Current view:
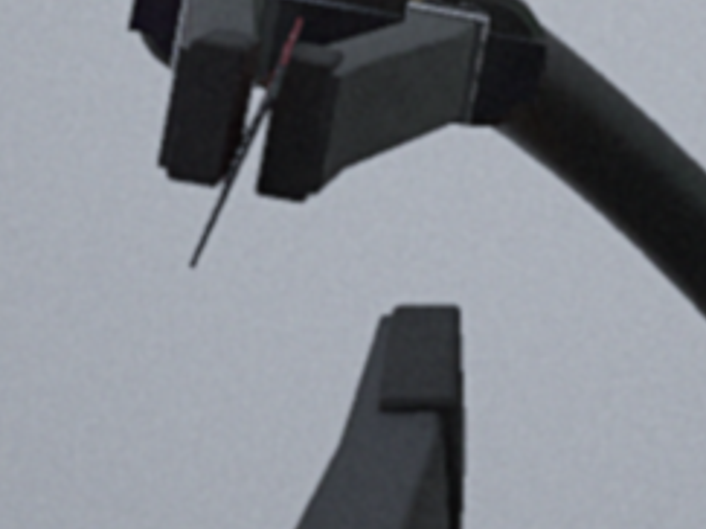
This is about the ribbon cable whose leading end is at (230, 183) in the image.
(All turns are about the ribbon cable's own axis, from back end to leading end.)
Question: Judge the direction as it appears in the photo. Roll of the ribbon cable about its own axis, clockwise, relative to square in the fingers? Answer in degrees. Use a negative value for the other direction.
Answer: 15.0

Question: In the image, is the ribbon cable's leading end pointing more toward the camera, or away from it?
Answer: toward
